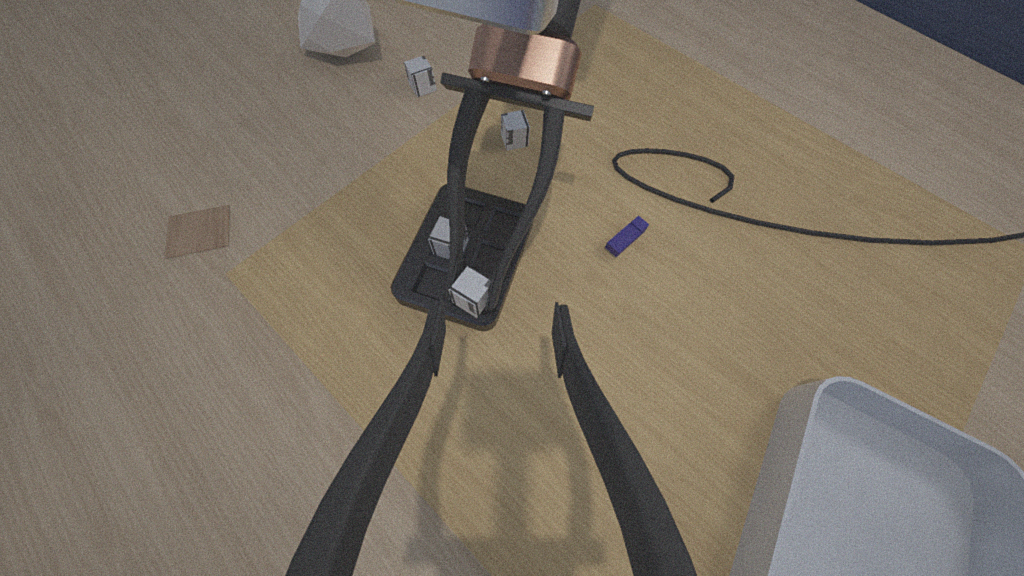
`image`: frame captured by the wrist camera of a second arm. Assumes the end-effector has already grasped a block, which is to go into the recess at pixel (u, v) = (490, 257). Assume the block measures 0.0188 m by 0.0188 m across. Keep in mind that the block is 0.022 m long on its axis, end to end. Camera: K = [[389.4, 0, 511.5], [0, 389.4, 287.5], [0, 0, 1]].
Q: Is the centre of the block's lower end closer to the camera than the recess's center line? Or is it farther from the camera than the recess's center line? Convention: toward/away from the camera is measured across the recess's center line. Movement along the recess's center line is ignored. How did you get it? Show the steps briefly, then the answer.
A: Lower end at [473, 299], recess at [490, 257]
Gap along the axis ≈ 2.8 mm
Pushed straight in, it lands at [473, 300]
Its miss has a component of 41.0 px closer to the camera
Scale that way ≈ 1.35 px/mm
Offset = 41.0 / 1.35 = 30.4 mm
Answer: Closer

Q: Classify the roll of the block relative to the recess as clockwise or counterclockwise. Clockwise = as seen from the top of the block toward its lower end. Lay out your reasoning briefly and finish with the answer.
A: Across its lower end, its midline runs from [461, 291] to [485, 306]
Matched to the recess, that would run from [459, 294] to [487, 303]
So it's rolled about 14° clockwise
Answer: Clockwise

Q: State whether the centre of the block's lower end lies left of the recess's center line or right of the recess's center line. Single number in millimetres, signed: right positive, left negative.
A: -14.6

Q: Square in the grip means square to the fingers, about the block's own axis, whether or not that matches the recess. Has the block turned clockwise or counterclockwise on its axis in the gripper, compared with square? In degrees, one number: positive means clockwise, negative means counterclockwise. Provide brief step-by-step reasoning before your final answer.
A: Across its lower end, its midline runs from [461, 291] to [485, 306]
Square in the fingers, that would run from [459, 295] to [487, 302]
So it's rolled about 17° clockwise
Answer: 17

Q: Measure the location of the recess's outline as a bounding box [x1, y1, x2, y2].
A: [472, 241, 508, 273]

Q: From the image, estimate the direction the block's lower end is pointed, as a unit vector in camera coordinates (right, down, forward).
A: [-0.02, 0.40, 0.92]

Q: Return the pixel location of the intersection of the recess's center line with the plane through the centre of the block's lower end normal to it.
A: [490, 255]
